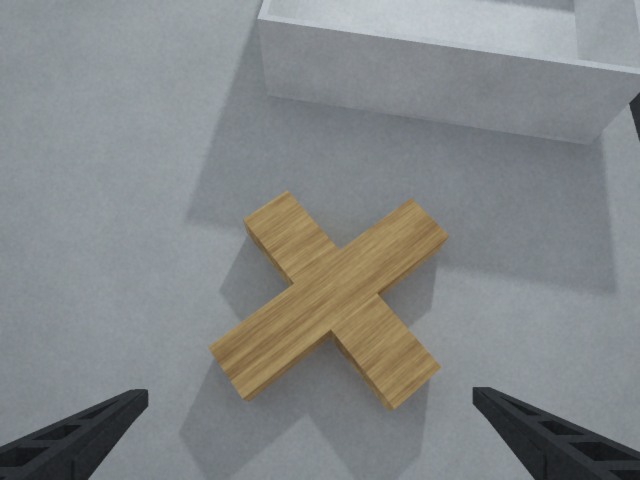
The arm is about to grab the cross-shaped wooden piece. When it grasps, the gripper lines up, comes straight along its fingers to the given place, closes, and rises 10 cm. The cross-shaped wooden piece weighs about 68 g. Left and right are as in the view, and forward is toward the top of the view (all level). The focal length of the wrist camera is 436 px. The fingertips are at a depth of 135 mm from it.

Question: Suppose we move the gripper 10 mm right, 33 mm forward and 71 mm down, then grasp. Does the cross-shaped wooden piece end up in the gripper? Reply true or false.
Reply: false

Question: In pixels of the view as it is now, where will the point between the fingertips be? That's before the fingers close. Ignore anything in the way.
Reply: (331, 336)
